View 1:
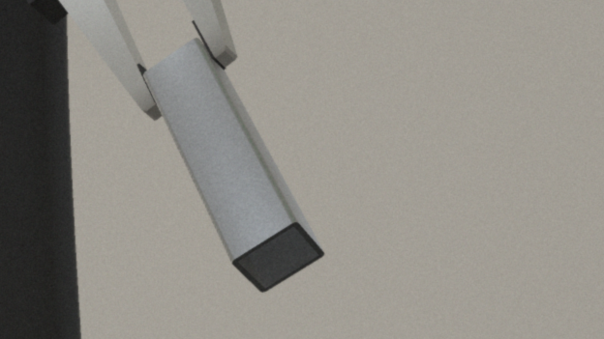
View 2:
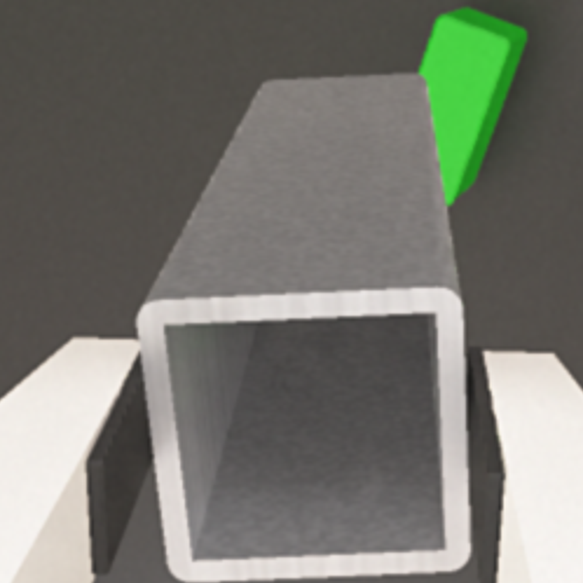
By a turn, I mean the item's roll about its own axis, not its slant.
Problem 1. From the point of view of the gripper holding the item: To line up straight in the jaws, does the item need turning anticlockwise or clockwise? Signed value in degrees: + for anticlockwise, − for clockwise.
-4.9
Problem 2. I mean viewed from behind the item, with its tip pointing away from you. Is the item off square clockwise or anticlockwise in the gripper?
anticlockwise
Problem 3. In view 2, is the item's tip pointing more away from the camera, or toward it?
away
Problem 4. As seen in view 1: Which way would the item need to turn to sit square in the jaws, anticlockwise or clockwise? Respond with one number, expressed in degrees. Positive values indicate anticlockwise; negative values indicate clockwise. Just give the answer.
+4.9
